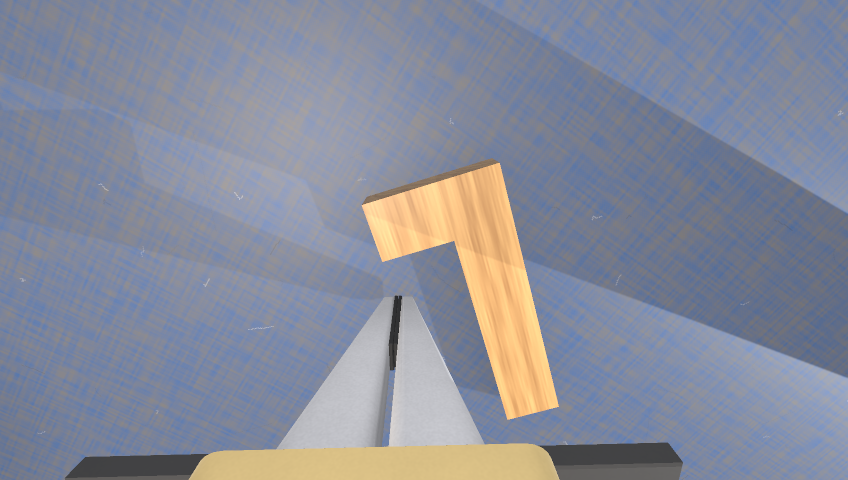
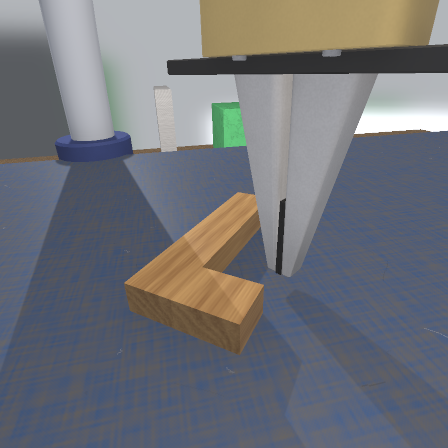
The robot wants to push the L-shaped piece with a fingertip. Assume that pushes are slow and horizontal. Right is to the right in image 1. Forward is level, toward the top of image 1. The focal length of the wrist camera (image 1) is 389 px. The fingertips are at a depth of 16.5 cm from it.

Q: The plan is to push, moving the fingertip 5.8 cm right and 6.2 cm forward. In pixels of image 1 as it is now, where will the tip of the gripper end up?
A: (547, 158)

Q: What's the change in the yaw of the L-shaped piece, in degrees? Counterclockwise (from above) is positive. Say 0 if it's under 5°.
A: -41
